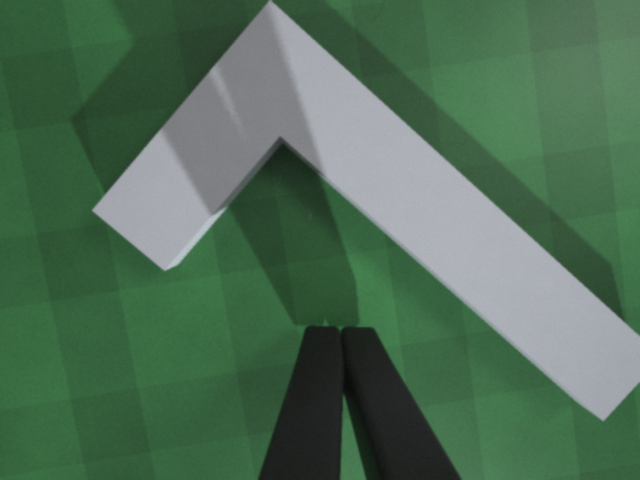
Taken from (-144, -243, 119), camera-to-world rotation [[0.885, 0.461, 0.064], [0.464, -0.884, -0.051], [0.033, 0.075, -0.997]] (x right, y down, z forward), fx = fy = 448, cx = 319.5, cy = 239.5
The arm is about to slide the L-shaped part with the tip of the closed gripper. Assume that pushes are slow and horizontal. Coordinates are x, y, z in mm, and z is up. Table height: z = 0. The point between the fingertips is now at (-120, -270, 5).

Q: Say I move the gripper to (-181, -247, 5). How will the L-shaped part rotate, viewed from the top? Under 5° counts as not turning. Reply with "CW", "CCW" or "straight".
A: CW
